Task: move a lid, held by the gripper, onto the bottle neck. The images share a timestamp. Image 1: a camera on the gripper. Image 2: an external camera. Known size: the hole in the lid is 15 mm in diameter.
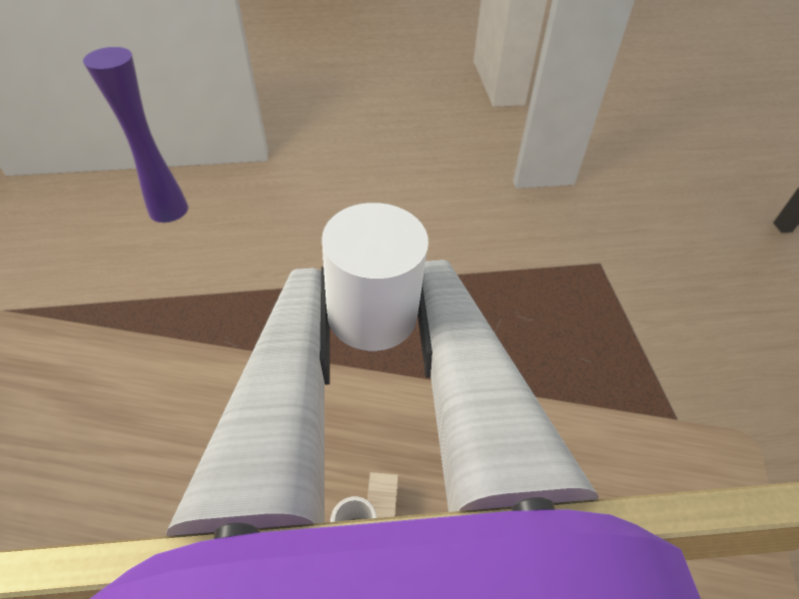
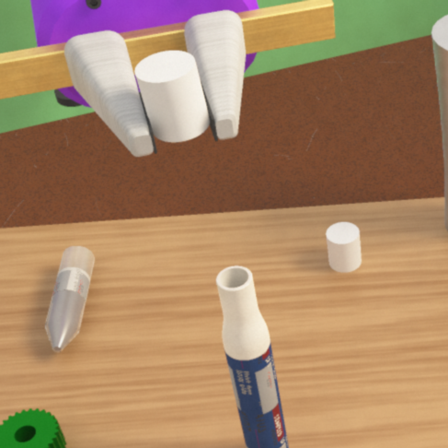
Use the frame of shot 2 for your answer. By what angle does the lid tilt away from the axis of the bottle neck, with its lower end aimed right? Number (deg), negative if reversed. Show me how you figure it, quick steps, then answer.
Lower end at (181, 126)
20 mm back along its center line: (166, 70)
If it were straight, that would be at (169, 70)
The difference has a component of 3.1 px left
At about 3.37 px/mm, that's 3.1 / 3.37 = 0.9 mm
Its upper end leans asin(0.9 / 20) = 3° that way, so its lower end points right
Answer: 3
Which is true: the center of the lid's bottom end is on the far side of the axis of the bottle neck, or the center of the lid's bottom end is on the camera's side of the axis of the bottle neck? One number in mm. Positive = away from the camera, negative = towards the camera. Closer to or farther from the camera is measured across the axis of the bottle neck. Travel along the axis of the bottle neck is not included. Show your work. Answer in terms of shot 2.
Shot 2: lower end at (181, 126), bottle neck at (234, 277)
Shot 1: lower end at (372, 313), bottle neck at (353, 519)
Let g be the gap along the axis, d the offset away from shot 2's camera, and s the offset to the right in shot 2
s ≈ -7.1 mm
In shot 2 it looks 50.1 mm out along the axis: 0.74 g + 0.67 d + 0.01 s = 50.1
In shot 1 it looks 37.4 mm out along the axis: 0.31 g - 0.93 d + 0.17 s = 37.4
Solving: g = 81.0 mm, d = -14.5 mm
Answer: -14.5
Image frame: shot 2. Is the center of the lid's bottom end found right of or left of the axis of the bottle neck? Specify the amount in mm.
Left, 7.1 mm
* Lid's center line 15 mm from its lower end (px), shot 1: (374, 264)
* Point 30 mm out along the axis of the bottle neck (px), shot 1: (348, 480)
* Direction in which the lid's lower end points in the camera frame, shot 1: [-0.06, 0.63, 0.78]
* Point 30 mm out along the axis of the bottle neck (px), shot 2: (222, 217)
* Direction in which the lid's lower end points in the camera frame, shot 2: [0.09, 0.73, 0.68]
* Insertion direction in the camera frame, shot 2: [0.03, 0.73, 0.69]
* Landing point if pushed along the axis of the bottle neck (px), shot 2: (220, 306)
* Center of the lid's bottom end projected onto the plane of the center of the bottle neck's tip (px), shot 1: (378, 473)
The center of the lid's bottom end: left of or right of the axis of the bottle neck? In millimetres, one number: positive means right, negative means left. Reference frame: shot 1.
8.6
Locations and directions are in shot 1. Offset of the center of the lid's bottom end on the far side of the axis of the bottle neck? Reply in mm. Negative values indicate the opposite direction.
13.3
